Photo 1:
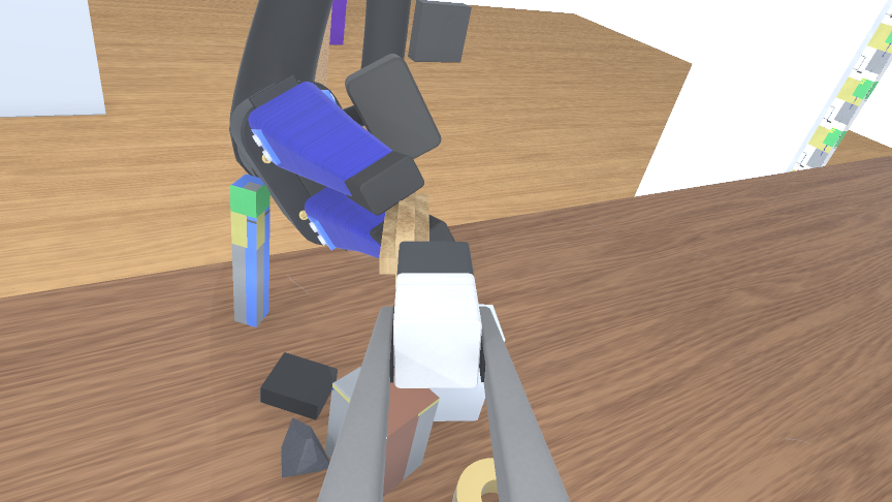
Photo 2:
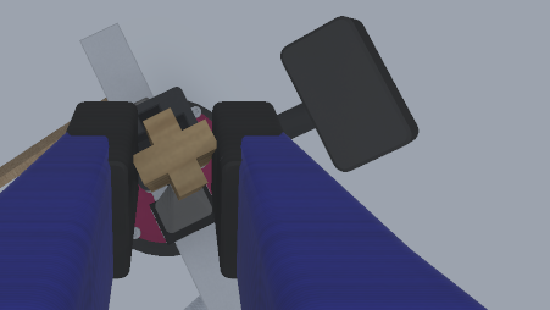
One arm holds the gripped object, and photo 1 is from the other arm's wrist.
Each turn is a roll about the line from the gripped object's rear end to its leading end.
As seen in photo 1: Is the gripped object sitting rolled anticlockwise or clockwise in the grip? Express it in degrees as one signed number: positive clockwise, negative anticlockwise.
27
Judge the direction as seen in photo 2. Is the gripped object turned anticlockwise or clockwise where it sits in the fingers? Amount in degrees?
Anticlockwise, 27°
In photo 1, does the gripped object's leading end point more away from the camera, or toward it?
Toward
